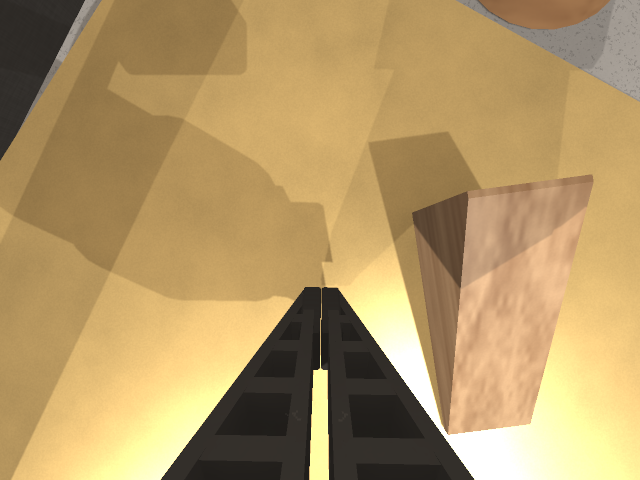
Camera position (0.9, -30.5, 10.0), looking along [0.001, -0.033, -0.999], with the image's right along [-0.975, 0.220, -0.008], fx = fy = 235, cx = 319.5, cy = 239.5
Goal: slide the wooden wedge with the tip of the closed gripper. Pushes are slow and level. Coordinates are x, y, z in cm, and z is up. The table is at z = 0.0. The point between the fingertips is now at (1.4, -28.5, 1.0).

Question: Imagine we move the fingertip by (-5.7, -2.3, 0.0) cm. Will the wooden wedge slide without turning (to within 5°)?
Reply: No.

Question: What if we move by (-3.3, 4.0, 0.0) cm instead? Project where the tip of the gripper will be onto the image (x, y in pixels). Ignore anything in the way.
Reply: (431, 390)

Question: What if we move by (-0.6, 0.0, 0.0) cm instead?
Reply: (337, 300)
